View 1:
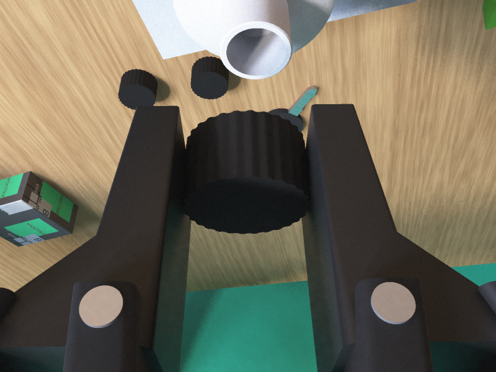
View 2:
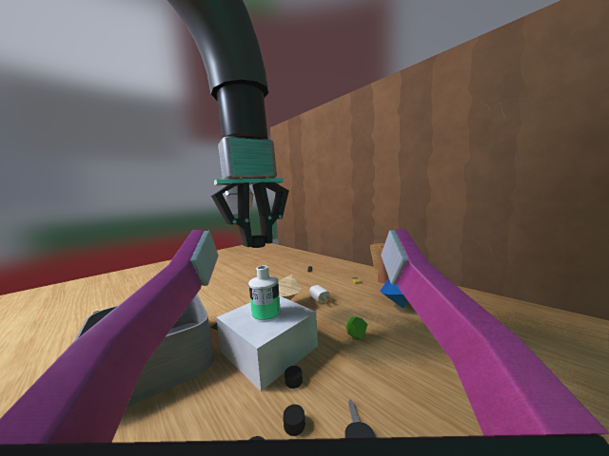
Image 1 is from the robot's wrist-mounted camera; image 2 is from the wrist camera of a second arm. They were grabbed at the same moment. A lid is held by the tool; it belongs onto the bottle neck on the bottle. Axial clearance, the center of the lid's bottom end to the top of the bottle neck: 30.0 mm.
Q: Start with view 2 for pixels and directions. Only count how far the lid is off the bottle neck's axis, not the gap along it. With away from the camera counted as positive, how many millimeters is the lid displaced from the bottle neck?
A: 3.2 mm
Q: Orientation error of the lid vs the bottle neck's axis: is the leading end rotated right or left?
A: left
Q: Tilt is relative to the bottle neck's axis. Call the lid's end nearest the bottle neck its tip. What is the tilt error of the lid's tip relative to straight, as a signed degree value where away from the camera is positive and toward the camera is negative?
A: +5°
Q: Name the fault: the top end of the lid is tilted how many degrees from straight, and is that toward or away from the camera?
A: 5 degrees toward the camera
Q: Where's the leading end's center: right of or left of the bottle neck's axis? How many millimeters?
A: left, 3.9 mm
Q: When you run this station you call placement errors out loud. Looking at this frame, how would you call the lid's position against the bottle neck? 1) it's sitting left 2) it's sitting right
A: 1
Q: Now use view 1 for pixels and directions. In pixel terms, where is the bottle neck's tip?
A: [256, 53]
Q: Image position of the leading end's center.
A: [245, 147]
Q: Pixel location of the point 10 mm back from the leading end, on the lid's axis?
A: [246, 197]
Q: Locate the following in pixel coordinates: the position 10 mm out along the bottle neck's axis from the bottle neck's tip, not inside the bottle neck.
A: [257, 85]
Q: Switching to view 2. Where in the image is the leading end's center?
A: [257, 245]
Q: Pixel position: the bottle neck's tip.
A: [262, 267]
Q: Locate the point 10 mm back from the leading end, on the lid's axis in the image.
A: [257, 238]
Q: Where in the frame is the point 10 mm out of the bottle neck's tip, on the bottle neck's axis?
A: [261, 260]
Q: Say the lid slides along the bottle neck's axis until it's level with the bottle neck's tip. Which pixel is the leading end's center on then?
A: [259, 267]
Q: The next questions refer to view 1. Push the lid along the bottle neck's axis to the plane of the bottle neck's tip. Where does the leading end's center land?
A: [243, 36]
